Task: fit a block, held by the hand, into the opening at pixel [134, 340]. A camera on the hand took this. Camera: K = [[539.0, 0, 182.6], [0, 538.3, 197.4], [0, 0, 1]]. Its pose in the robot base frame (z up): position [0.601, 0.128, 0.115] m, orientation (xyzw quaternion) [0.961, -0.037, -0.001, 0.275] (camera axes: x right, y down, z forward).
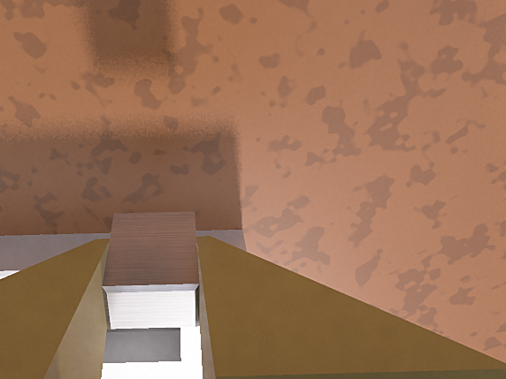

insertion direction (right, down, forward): [-0.02, -0.53, 0.85]
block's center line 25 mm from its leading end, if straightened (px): (152, 309)
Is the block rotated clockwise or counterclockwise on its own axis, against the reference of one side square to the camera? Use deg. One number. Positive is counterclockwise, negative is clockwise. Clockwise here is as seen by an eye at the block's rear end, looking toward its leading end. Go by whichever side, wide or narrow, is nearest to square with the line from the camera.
+5
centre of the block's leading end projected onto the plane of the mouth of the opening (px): (155, 225)
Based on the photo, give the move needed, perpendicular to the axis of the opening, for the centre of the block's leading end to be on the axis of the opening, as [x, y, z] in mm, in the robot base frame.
[-9.0, -35.6, 0.0]
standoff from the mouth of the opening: 1.8 mm
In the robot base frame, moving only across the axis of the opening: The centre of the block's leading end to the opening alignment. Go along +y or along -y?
-y
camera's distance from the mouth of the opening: 14.5 cm
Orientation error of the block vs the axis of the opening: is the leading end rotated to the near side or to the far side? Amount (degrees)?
0°
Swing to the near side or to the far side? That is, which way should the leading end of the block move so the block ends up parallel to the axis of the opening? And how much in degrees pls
0°
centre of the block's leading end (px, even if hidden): (155, 230)
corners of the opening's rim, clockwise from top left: (84, 317), (179, 314), (181, 361), (92, 363)
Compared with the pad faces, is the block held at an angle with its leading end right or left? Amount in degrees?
0°
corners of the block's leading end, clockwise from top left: (118, 214), (190, 212), (191, 245), (121, 247)
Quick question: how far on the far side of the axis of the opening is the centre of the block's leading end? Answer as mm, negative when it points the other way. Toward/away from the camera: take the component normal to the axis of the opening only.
-36.6
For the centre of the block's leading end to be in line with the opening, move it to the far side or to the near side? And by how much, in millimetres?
far side, 36.6 mm
